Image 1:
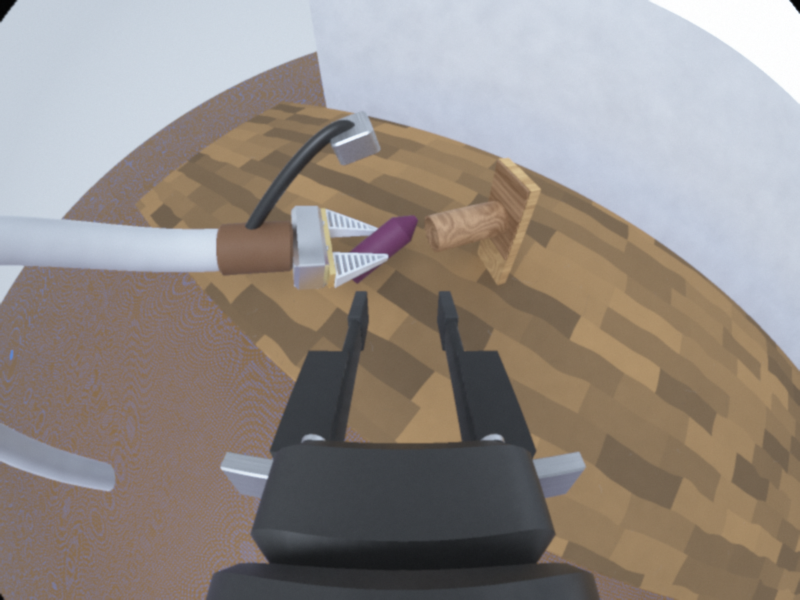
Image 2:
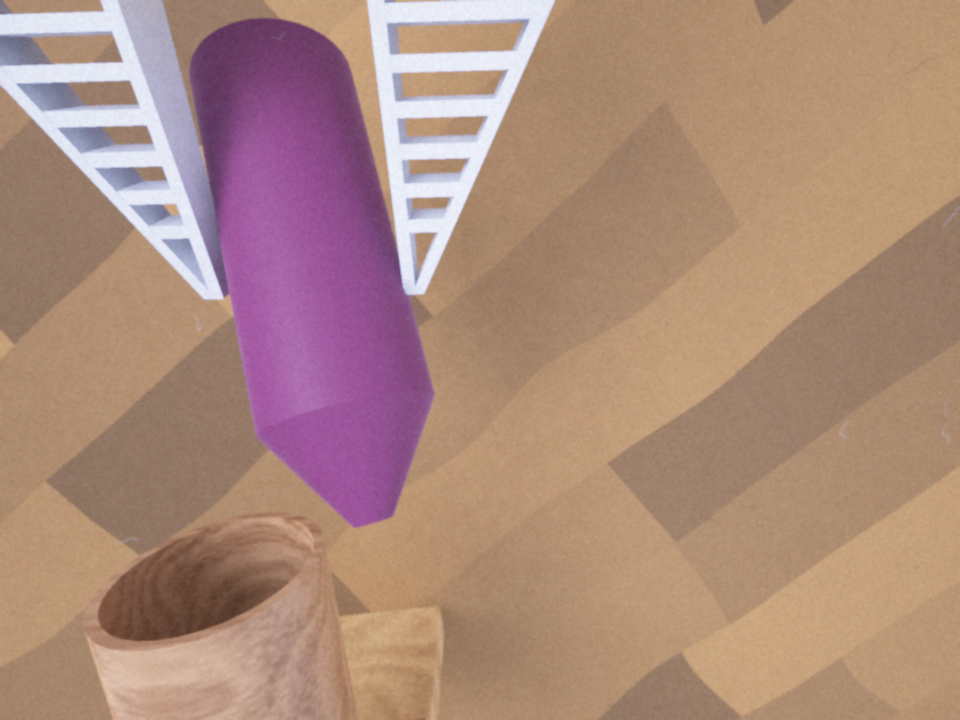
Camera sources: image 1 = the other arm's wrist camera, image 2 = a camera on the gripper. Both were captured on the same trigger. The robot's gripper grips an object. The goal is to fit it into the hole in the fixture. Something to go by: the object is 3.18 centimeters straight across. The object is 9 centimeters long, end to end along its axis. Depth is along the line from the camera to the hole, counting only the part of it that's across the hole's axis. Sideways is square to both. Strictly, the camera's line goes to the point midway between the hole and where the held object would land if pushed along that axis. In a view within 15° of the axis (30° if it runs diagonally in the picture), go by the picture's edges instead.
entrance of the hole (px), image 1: (431, 234)
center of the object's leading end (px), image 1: (416, 217)
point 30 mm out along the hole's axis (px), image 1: (402, 242)
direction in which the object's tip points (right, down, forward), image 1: [0.78, -0.61, -0.12]
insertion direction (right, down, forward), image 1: [0.94, -0.30, 0.15]
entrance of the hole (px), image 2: (214, 567)
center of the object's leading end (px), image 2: (373, 521)
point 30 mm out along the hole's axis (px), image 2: (174, 405)
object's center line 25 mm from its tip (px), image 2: (343, 385)
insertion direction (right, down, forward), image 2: [0.10, 0.97, 0.22]
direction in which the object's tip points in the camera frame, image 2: [0.26, 0.95, -0.19]
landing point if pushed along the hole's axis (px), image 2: (378, 547)
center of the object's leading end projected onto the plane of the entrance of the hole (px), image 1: (420, 216)
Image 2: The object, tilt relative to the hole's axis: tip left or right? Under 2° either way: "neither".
neither
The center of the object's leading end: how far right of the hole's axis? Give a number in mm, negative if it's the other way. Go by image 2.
26.6
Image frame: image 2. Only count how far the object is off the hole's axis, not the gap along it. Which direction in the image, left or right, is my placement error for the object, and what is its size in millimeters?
Right, 26.6 mm
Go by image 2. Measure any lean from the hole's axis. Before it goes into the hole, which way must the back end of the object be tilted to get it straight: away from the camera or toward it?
The back end must be tilted 25° toward the camera.
